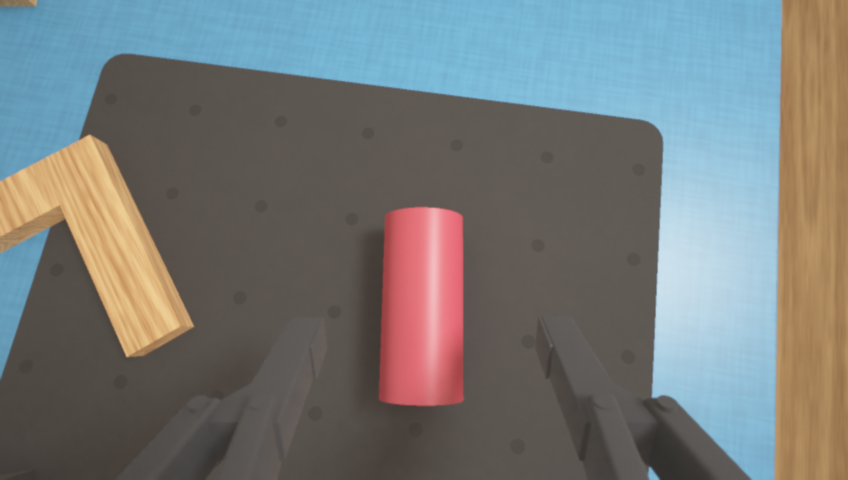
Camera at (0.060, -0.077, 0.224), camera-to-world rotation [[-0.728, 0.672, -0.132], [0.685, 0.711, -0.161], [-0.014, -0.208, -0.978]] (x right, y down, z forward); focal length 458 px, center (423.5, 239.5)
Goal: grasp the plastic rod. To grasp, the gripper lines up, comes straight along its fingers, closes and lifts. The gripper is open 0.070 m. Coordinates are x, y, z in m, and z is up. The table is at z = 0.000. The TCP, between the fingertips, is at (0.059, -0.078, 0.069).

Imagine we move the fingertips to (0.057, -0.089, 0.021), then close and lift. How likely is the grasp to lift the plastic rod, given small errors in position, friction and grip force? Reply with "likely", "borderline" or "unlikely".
likely

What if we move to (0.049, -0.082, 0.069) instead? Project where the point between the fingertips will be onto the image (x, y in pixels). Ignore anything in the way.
(443, 303)

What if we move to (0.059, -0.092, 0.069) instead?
(400, 300)
